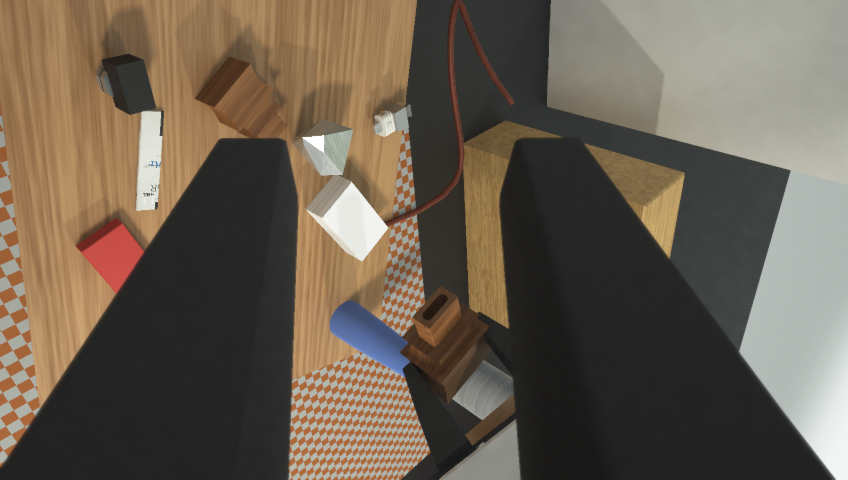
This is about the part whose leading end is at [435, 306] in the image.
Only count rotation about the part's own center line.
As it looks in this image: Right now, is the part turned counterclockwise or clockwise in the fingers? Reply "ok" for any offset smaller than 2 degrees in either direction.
counterclockwise
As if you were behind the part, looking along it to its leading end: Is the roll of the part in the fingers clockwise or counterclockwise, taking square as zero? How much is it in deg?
16 degrees clockwise
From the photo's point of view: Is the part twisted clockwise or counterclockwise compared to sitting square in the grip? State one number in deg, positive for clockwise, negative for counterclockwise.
-16
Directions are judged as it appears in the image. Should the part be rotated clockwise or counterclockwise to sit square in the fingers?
clockwise
